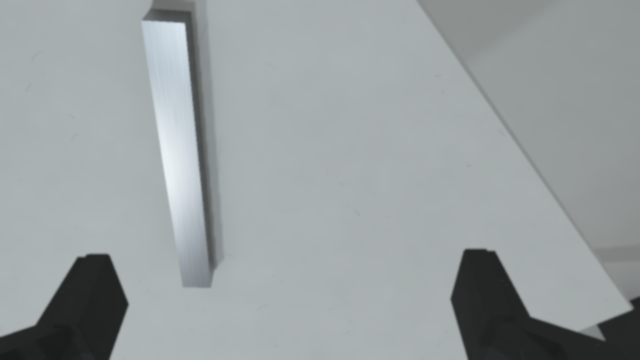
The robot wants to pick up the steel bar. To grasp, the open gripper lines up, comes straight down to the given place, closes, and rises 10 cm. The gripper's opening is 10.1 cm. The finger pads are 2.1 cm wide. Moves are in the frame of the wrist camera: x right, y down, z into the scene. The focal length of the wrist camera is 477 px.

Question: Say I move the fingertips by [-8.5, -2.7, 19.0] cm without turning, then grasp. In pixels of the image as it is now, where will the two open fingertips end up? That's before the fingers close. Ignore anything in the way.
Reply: [112, 184] and [257, 182]

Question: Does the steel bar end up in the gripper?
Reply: Yes

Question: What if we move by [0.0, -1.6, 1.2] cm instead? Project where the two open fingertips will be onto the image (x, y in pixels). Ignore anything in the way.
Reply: [134, 222] and [444, 218]

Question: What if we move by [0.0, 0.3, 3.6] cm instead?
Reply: [160, 266] and [428, 262]

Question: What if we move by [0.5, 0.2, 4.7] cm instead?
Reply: [183, 260] and [436, 256]

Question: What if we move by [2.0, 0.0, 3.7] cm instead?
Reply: [215, 259] and [481, 255]

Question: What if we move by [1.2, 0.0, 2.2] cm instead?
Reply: [182, 266] and [472, 262]

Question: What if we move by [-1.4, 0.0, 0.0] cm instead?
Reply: [72, 279] and [408, 274]
